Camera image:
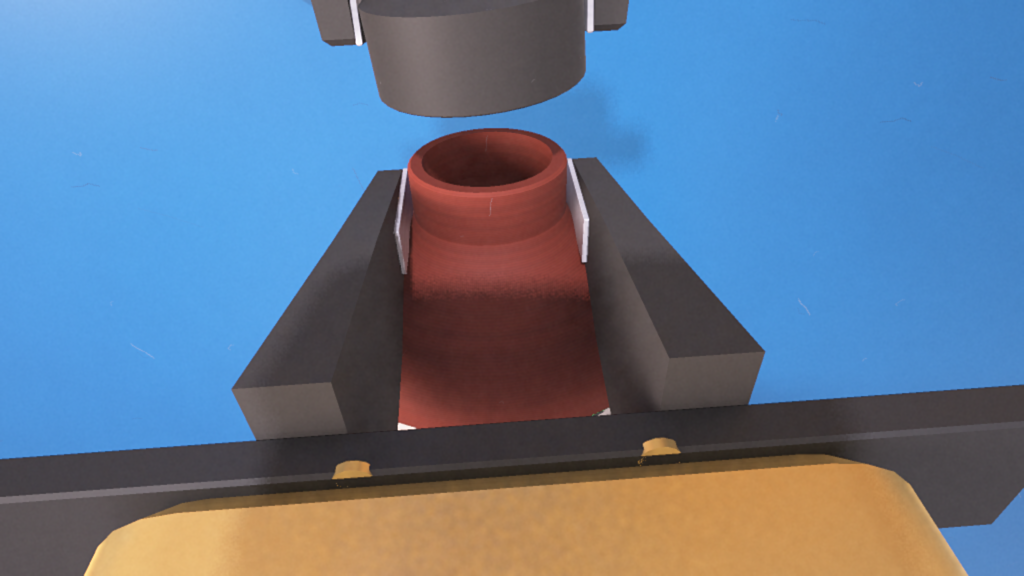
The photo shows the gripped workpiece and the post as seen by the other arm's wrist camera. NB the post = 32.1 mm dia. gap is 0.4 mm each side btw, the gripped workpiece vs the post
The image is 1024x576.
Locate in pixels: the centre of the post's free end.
[487, 157]
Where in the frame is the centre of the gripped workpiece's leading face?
[482, 79]
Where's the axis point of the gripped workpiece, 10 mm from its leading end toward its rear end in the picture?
[474, 19]
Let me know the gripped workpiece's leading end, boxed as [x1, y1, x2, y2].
[379, 48, 585, 118]
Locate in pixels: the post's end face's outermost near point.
[489, 192]
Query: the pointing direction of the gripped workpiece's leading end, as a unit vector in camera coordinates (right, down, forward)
[0.10, 0.80, 0.59]
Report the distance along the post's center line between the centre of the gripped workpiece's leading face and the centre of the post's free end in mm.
17.4 mm
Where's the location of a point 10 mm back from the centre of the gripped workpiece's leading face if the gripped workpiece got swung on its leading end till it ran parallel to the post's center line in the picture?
[478, 18]
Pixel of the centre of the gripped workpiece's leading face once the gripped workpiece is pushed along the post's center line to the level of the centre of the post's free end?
[488, 169]
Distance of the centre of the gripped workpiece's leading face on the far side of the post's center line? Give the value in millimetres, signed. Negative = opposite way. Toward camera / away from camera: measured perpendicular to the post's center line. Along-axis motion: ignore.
-5.9
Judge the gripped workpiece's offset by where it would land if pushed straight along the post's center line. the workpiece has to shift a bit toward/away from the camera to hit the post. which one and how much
away, 5.9 mm
